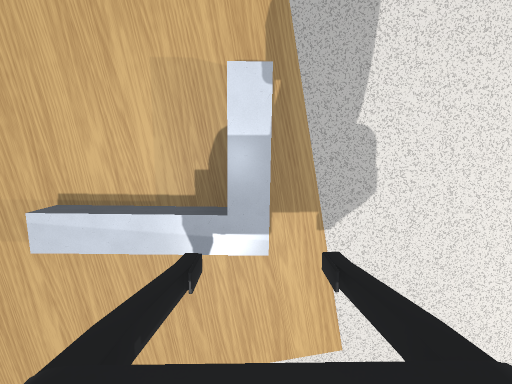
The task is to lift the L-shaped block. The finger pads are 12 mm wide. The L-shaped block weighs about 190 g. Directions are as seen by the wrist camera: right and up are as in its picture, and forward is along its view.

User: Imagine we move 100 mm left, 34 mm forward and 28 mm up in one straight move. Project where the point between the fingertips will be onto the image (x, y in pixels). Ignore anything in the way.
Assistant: (133, 213)

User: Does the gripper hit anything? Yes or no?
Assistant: Yes

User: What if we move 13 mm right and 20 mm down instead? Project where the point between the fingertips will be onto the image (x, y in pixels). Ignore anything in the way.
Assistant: (282, 291)
